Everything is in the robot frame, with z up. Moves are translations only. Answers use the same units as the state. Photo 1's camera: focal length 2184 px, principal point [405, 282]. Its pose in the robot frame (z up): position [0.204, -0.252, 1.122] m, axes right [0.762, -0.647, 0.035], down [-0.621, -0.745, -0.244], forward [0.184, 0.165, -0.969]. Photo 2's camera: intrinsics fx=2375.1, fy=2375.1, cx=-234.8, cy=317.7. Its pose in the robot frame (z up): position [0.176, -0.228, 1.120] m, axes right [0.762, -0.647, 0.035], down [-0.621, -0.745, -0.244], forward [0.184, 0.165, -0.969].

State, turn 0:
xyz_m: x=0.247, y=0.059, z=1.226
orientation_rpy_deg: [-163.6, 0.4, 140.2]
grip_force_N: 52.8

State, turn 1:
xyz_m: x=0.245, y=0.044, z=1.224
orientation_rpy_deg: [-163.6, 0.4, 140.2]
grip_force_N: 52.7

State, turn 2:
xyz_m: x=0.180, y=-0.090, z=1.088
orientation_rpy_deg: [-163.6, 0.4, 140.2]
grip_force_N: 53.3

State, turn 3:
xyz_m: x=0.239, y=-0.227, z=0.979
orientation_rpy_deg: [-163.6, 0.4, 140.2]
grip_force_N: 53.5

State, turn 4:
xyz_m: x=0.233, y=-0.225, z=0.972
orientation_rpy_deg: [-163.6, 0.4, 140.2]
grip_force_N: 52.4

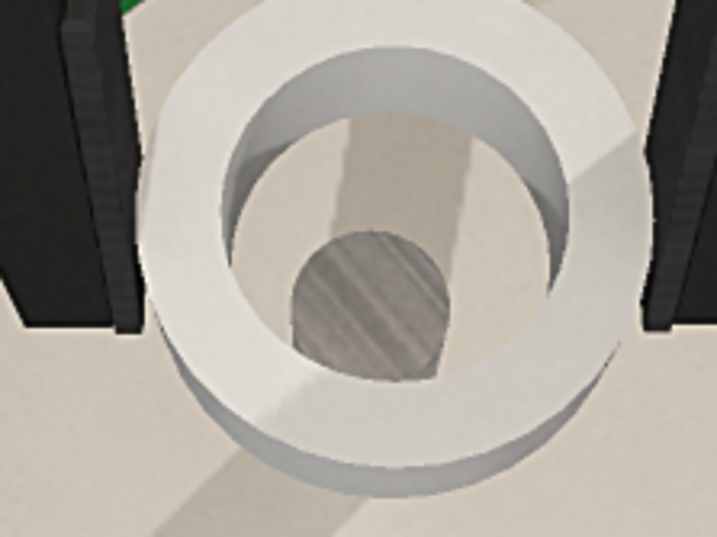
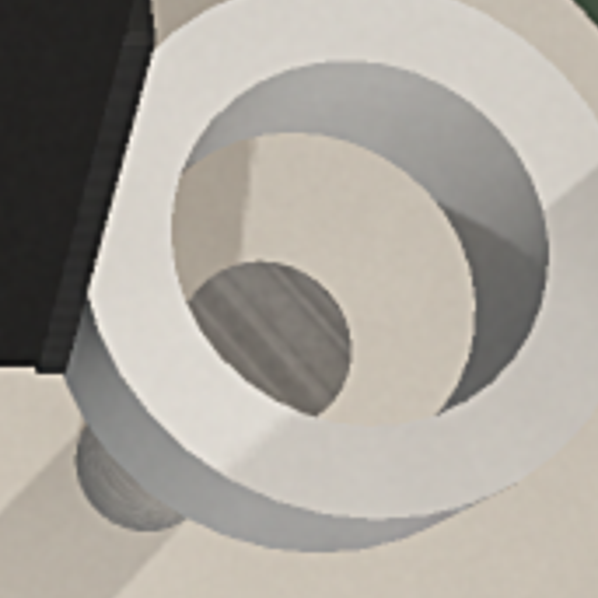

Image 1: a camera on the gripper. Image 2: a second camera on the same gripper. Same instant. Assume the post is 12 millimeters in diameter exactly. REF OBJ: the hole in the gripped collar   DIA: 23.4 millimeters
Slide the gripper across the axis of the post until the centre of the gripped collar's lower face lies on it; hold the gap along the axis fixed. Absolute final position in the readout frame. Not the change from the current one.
x=0.231, y=-0.226, z=0.972

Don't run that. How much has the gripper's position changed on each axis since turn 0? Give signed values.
x=-0.014, y=-0.284, z=-0.254

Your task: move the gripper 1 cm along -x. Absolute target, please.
x=0.223, y=-0.225, z=0.972
